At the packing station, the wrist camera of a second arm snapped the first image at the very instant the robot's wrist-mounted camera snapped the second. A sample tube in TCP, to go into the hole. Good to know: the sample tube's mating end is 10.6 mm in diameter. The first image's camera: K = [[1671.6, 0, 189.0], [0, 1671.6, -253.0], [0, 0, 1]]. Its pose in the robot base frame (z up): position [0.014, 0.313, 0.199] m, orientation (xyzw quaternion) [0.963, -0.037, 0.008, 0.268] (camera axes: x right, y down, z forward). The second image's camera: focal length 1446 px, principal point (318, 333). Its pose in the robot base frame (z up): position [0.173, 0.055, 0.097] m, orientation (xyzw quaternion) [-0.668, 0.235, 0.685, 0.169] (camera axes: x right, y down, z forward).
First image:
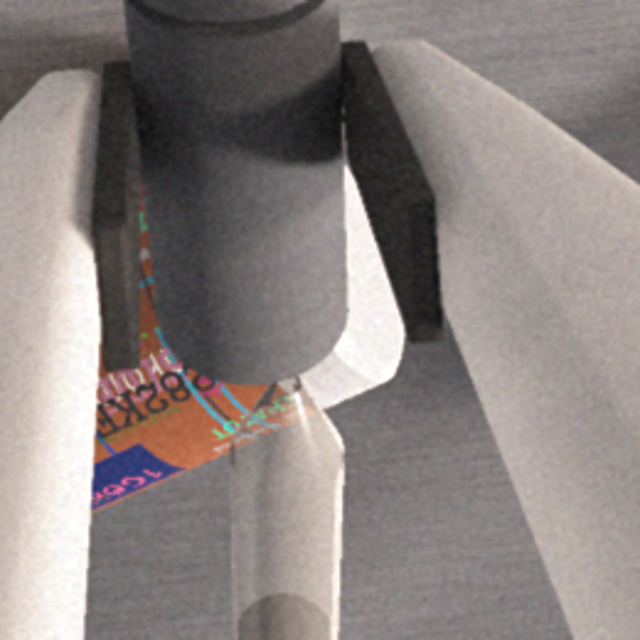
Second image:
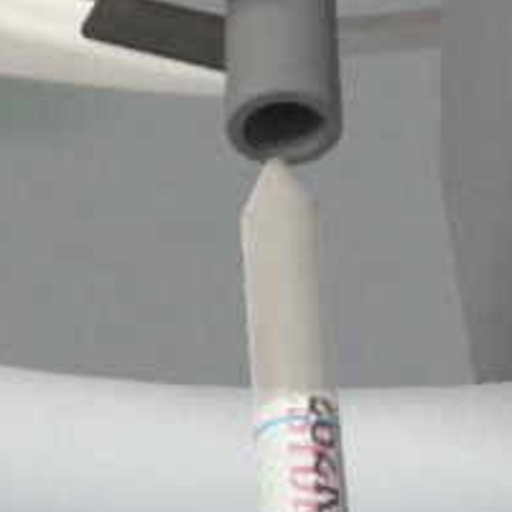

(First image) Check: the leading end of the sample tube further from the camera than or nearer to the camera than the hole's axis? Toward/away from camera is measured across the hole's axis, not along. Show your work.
The first image: tip at (286, 383), hole at (253, 311)
The second image: tip at (276, 163), hole at (284, 130)
Let g be the gap along the axis, d the offset away from the first image's camera, and s the offset to the right in the first image
s ≈ 2.6 mm
In the first image it looks 6.4 mm out along the axis: 0.68 g - 0.73 d + 0.01 s = 6.4
In the second image it looks -1.2 mm across the axis (right is positive): 1.0 d - 0.08 s = -1.2
Solving: g = 8.3 mm, d = -1.0 mm
=> nearer
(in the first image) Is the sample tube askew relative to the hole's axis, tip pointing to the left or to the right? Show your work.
Tip at (286, 383)
30 mm back along its center line: (285, 584)
If it were straight, that would be at (299, 595)
The difference has a component of 12.8 px to the left
At about 10.1 px/mm, that's 12.8 / 10.1 = 1.3 mm
Its tail end leans asin(1.3 / 30) = 2° that way, so its tip points to the right
=> right
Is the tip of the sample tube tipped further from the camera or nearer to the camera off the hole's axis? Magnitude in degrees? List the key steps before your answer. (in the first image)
Tip at (286, 383)
30 mm back along its center line: (285, 584)
If it were straight, that would be at (299, 595)
The difference has a component of 11.9 px further from the camera
At about 9.28 px/mm, that's 11.9 / 9.28 = 1.3 mm
Its tail end leans asin(1.3 / 30) = 2° that way, so its tip points nearer to the camera
=> nearer, 2°
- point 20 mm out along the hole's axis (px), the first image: (263, 463)
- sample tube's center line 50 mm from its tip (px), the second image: (302, 489)
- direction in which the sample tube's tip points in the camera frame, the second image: [-0.08, -0.85, 0.51]
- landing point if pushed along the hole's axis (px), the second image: (275, 118)
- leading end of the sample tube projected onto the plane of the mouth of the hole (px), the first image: (283, 318)
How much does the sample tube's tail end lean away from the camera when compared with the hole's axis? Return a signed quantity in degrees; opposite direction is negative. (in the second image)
2
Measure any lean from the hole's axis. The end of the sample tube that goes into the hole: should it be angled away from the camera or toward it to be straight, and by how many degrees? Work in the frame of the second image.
Away from the camera, 2°
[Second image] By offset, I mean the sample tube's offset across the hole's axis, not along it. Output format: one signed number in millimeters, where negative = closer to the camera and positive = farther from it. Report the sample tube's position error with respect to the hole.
-2.5
